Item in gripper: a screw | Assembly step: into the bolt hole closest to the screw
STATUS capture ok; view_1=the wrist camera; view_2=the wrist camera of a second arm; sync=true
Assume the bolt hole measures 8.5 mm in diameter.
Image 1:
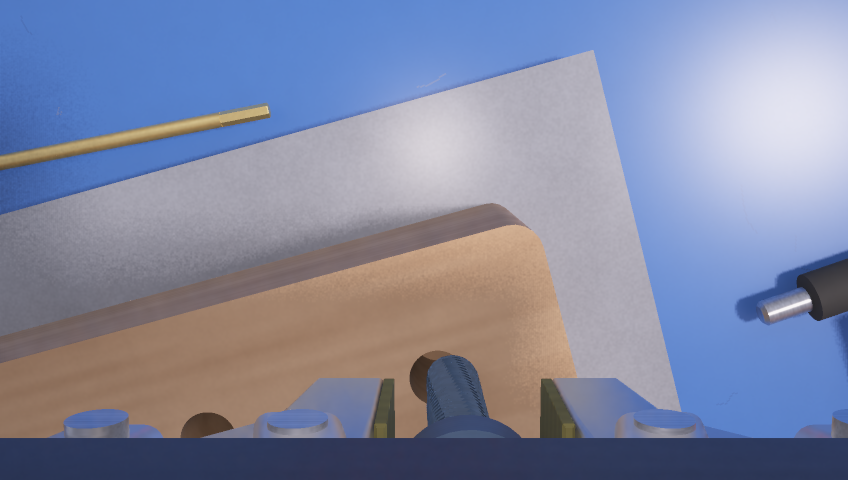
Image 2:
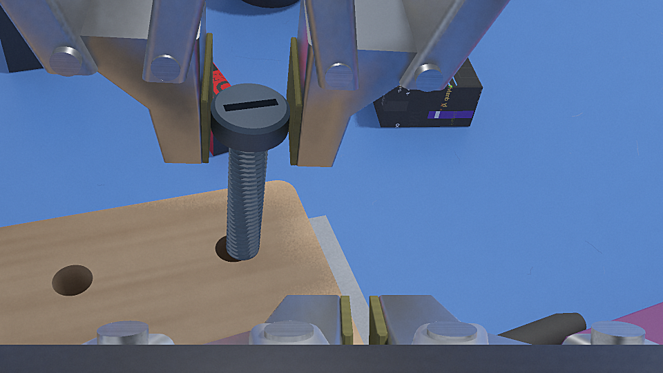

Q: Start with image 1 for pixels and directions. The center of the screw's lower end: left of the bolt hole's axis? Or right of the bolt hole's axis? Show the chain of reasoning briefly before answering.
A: Tip at (452, 379), bolt hole at (437, 378)
Gap along the axis ≈ 0.2 mm
Pushed straight in, it lands at (452, 379)
Its miss has a component of 14.4 px right
Scale that way ≈ 6.67 px/mm
Offset = 14.4 / 6.67 = 2.2 mm
Final answer: right
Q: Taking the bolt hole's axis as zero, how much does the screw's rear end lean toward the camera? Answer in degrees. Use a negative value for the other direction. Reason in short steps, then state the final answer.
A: If it were straight, the screw would be seen about 16° from end-on
It's seen about 17° from end-on
Its rear end leans 17 - 16 = 1° away from the camera, so its tip points toward the camera
Final answer: -1
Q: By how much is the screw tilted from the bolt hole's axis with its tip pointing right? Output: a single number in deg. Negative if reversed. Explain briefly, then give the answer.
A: Tip at (452, 379)
20 mm back along its center line: (458, 426)
If it were straight, that would be at (456, 424)
The difference has a component of 2.6 px right
At about 7.98 px/mm, that's 2.6 / 7.98 = 0.3 mm
Its rear end leans asin(0.3 / 20) = 1° that way, so its tip points left
Final answer: -1
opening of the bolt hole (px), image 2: (233, 248)
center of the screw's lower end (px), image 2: (242, 248)
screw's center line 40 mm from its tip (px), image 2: (250, 117)
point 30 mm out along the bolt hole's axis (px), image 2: (234, 153)
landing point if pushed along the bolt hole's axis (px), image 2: (242, 248)
